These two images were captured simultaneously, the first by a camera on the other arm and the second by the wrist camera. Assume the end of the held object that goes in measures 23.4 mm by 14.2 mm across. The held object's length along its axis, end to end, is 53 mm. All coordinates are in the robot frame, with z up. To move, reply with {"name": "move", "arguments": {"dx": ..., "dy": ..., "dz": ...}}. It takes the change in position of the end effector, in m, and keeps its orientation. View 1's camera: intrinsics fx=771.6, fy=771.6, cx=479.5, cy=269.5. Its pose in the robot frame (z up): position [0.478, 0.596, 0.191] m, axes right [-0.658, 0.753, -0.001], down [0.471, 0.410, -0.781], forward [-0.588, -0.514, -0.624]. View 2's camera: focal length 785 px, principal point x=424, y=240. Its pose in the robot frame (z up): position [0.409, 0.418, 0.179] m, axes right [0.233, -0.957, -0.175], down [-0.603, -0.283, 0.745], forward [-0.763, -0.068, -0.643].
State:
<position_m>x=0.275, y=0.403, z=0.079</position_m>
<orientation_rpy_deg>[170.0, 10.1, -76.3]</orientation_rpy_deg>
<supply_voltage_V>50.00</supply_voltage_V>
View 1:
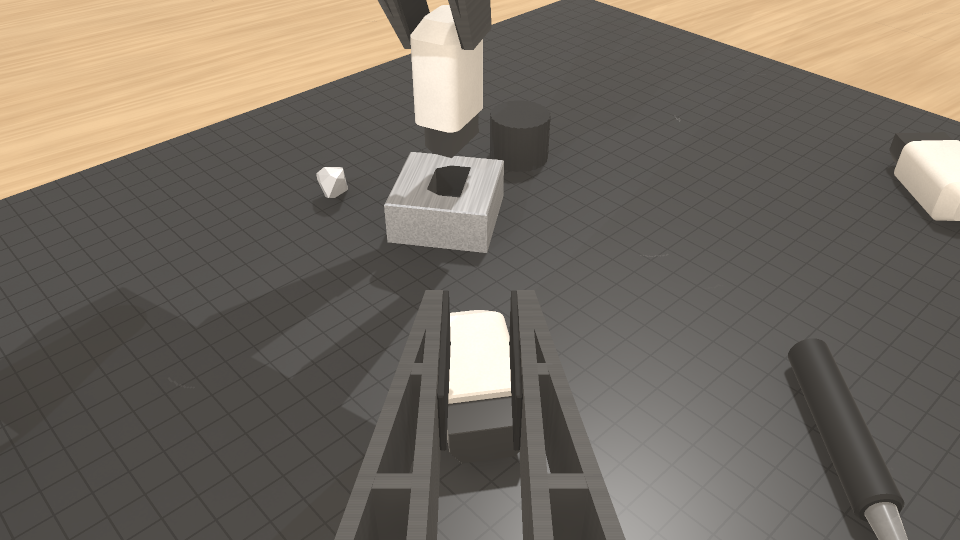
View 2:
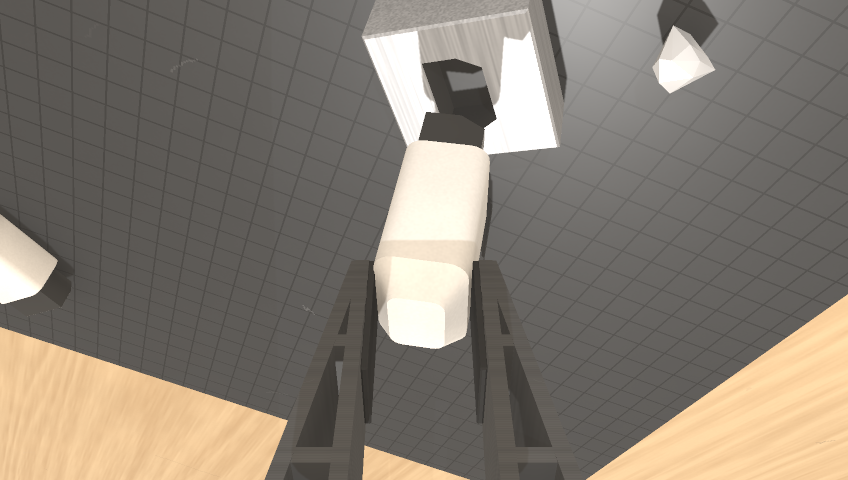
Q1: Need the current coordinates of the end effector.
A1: x=0.275, y=0.403, z=0.079

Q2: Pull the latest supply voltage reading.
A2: 50.00 V

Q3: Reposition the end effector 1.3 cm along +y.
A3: {"name": "move", "arguments": {"dx": 0.000, "dy": 0.013, "dz": 0.000}}
